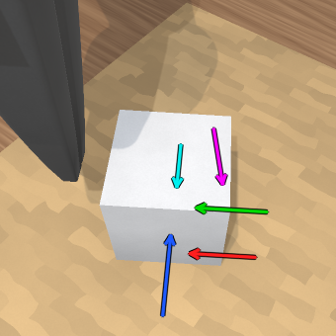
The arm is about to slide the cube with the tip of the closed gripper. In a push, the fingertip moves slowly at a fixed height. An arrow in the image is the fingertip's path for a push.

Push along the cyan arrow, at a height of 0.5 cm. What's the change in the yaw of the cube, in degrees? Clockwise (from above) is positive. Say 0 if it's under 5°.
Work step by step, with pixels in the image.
The push goes from (180, 145) to (176, 186).
In the image, it goes mostly down.
The center of mass is at (172, 190). Projected to the push's height, it's at (172, 212).
The push's line passes through the center of mass.
Pushing down, through the center of mass, slides it with almost no turn.
Answer: 0
